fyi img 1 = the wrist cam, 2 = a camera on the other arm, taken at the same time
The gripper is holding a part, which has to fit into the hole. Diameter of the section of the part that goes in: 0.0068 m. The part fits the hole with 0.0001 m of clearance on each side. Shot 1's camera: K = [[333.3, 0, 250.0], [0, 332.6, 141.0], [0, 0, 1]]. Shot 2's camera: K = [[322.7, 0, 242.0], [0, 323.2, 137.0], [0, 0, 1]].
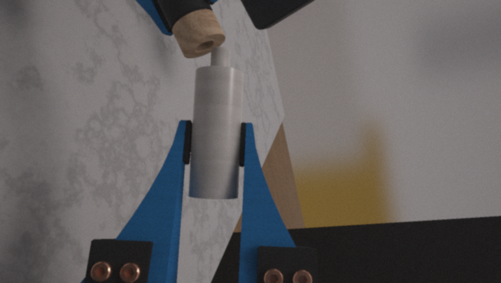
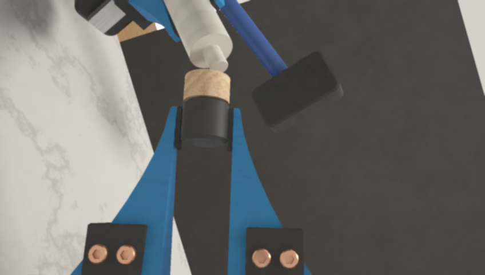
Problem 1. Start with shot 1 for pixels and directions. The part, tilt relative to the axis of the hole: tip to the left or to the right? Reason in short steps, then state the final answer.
Tip at [220, 49]
50 mm back along its center line: [213, 191]
If it were straight, that would be at [281, 177]
The difference has a component of 67.1 px to the left
At about 2.88 px/mm, that's 67.1 / 2.88 = 23.3 mm
Its rear end leans asin(23.3 / 50) = 28° that way, so its tip points to the right
=> right

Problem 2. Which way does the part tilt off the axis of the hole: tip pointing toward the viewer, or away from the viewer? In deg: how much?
away, 3 degrees
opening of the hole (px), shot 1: [204, 46]
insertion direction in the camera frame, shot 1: [-0.43, -0.90, 0.04]
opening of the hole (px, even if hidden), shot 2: [207, 78]
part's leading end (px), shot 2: [219, 67]
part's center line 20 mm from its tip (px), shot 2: [201, 30]
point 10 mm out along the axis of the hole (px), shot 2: [209, 54]
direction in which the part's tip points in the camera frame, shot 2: [0.39, 0.81, -0.43]
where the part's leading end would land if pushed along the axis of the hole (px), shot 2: [219, 77]
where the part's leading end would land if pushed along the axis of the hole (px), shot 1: [216, 40]
